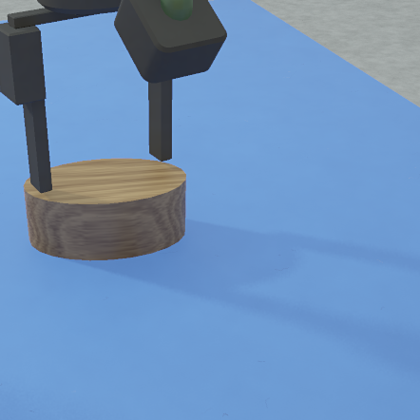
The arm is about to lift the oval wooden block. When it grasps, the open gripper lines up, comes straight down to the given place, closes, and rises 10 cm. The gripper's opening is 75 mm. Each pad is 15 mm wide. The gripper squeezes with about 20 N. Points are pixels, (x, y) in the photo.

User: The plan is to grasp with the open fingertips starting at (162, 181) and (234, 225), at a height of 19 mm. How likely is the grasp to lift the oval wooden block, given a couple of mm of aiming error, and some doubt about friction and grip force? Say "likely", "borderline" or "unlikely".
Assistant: unlikely
